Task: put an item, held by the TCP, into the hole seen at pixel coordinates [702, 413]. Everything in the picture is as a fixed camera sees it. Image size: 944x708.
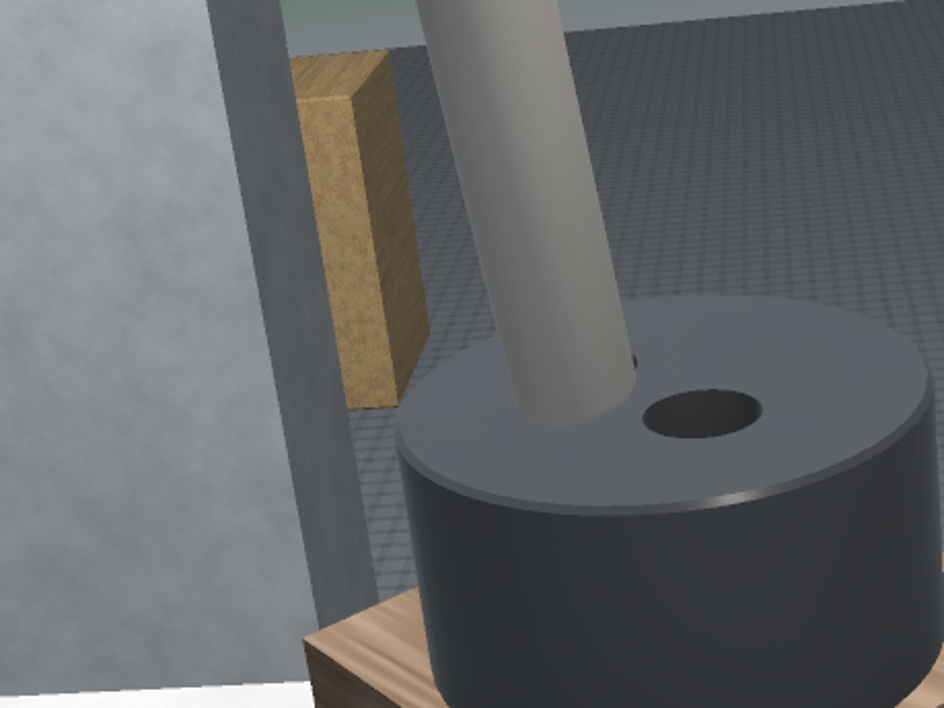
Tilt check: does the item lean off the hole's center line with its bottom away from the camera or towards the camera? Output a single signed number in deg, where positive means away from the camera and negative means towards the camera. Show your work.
If it were straight, the item would be seen about 67° from end-on
It's seen about 62° from end-on
Its upper end leans 67 - 62 = 5° towards the camera, so its bottom points away from the camera
Answer: 5
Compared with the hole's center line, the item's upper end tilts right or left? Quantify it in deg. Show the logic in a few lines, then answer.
Bottom at (577, 396)
30 mm back along its center line: (509, 101)
If it were straight, that would be at (540, 87)
The difference has a component of 30.5 px left
At about 11.3 px/mm, that's 30.5 / 11.3 = 2.7 mm
Its upper end leans asin(2.7 / 30) = 5° that way, so its bottom points right
Answer: Left, 5°
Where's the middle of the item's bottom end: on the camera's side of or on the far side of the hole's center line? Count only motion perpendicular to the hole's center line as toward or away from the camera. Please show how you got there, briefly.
Bottom at (577, 396), hole at (702, 413)
Gap along the axis ≈ 12.3 mm
Pushed straight in, it lands at (590, 512)
Its miss has a component of 87.0 px towards the camera
Scale that way ≈ 4.12 px/mm
Offset = 87.0 / 4.12 = 21.1 mm
Answer: Camera's side
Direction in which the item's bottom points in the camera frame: [0.20, 0.88, 0.43]
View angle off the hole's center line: 66°
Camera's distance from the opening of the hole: 20.1 cm
